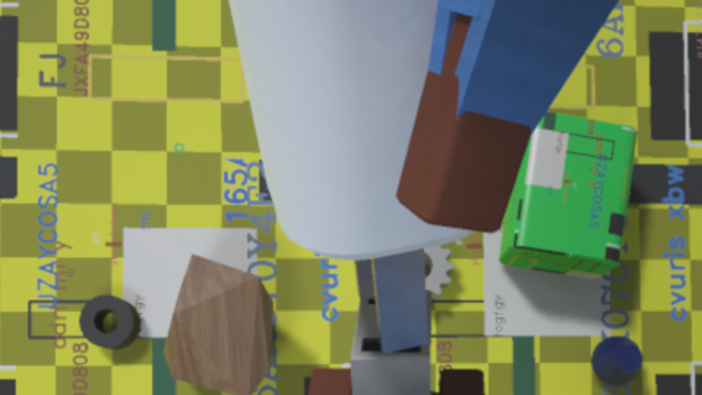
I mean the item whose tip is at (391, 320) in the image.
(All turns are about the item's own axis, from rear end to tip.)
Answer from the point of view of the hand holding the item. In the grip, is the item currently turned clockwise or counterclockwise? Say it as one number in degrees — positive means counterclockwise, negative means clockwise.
-9
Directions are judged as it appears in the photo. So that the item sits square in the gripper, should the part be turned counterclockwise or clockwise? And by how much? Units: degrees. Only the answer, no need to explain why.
9 degrees counterclockwise
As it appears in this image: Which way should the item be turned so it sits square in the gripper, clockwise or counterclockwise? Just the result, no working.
Counterclockwise
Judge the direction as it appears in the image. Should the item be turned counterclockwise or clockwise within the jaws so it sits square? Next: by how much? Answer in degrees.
9 degrees counterclockwise
